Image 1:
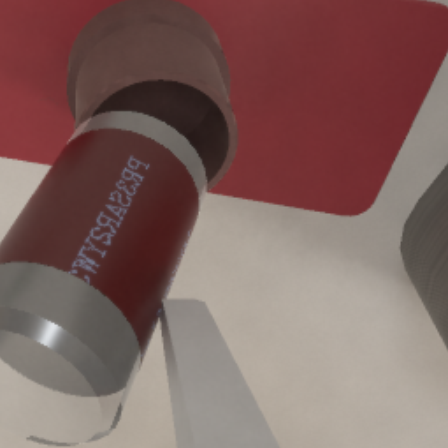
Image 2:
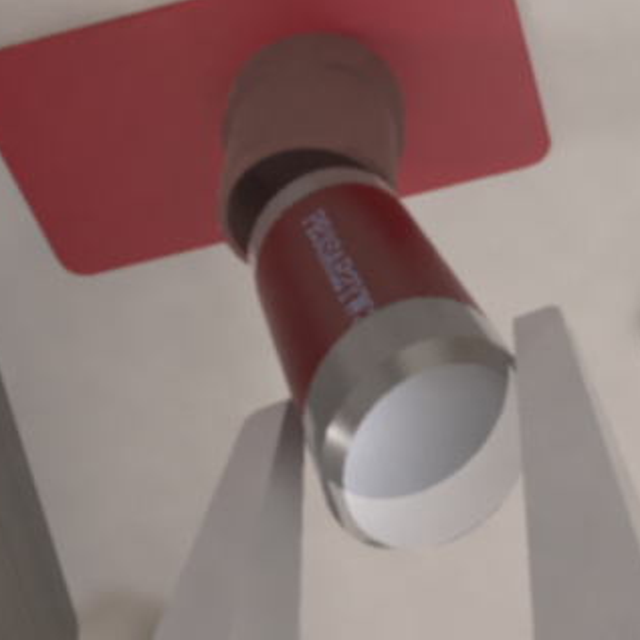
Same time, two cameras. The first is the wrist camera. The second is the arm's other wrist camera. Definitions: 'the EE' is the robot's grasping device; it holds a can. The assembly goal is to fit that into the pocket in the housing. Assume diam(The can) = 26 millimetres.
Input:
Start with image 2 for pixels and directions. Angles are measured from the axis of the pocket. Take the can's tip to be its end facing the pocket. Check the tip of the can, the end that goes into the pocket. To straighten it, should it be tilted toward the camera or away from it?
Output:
Toward the camera
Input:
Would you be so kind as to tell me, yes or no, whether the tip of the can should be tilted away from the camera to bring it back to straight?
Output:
No
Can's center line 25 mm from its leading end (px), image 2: (373, 327)
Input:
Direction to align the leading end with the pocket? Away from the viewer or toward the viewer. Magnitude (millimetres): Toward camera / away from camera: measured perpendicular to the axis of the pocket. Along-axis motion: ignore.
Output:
1.8 mm away
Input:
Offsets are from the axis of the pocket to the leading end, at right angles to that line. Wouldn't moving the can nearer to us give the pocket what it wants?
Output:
No
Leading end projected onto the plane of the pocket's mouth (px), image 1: (135, 143)
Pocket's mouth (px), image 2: (308, 214)
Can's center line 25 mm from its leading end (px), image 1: (89, 259)
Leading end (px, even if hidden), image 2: (327, 239)
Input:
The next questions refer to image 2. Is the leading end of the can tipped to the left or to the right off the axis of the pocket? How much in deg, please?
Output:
15° left
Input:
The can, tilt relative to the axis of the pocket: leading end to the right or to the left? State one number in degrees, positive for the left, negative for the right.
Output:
15
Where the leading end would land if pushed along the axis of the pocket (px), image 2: (329, 206)
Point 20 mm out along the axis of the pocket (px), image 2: (301, 306)
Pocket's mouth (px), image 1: (156, 144)
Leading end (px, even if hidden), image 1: (138, 166)
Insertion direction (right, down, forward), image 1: [0.02, -0.51, 0.86]
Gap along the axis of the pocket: 7.9 mm
